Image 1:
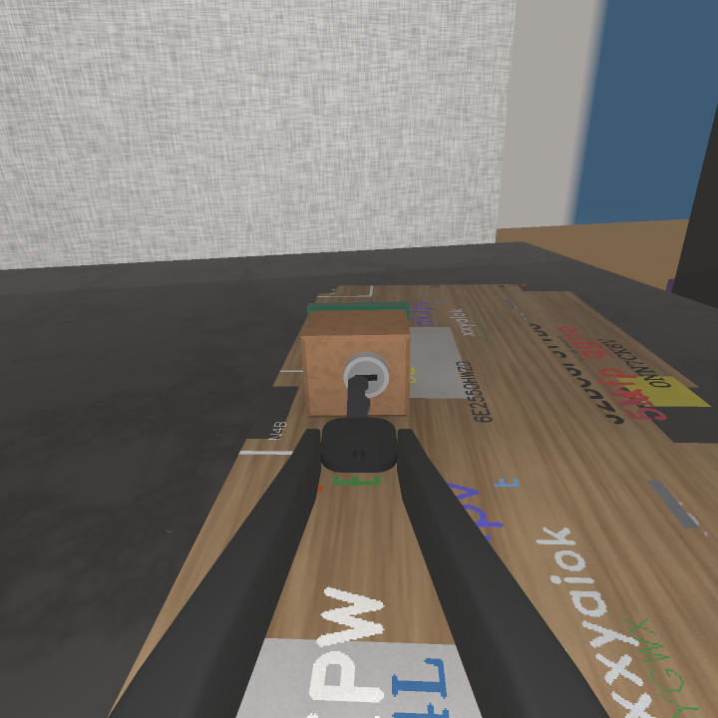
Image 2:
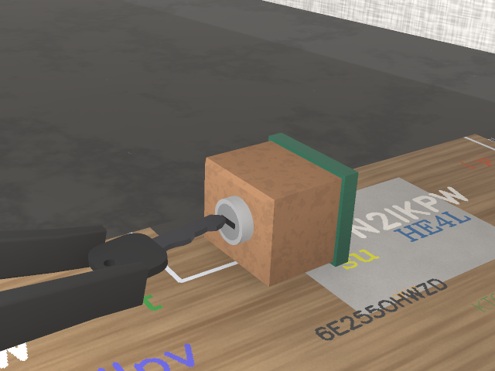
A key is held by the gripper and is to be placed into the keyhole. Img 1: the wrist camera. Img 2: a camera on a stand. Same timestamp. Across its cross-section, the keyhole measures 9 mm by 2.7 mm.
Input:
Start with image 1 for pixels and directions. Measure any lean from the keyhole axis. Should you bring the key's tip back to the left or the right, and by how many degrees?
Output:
The right, 2°

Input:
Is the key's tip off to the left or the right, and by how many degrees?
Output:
The left, 2°

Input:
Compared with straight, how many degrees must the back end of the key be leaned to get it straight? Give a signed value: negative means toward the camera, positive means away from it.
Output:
-4°

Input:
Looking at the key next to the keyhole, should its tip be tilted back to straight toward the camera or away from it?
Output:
Its tip should be tilted back away from the camera.

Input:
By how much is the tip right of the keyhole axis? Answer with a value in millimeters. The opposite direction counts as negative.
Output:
-3

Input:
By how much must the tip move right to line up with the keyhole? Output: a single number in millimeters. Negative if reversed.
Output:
3
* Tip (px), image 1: [358, 377]
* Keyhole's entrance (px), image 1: [366, 377]
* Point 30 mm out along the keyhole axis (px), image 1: [364, 416]
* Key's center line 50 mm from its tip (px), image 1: [358, 460]
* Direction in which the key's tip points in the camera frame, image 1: [0.00, -0.47, 0.88]
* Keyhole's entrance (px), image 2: [228, 222]
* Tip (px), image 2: [223, 219]
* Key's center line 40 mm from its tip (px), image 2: [132, 257]
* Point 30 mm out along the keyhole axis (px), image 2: [159, 244]
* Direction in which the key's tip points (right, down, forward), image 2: [0.79, -0.31, 0.53]
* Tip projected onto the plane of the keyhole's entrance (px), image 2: [223, 218]
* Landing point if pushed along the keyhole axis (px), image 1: [359, 377]
